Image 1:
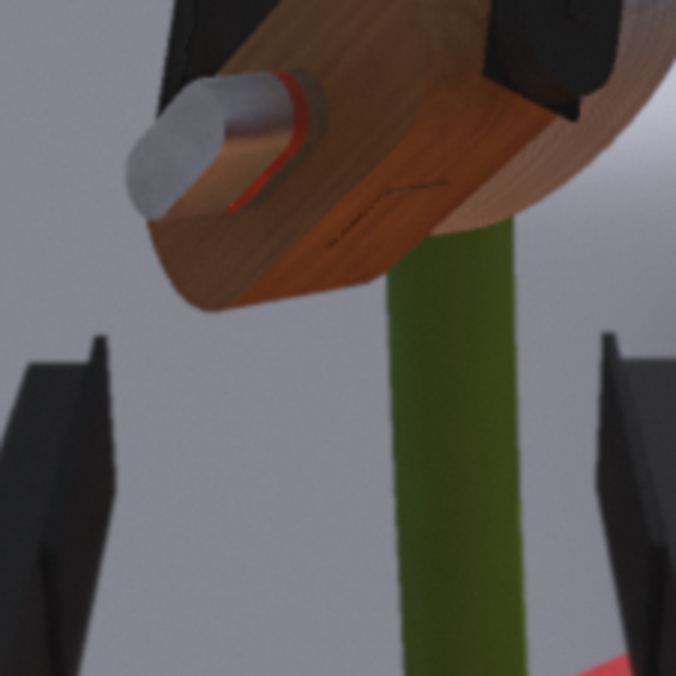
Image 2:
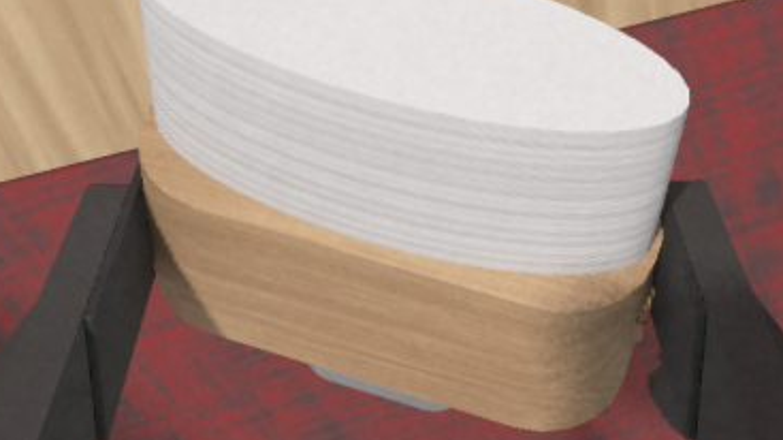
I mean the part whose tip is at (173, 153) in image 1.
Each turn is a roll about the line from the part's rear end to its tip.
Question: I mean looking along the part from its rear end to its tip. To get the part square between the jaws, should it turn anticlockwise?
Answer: Yes
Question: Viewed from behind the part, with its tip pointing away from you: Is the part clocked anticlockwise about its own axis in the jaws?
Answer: No
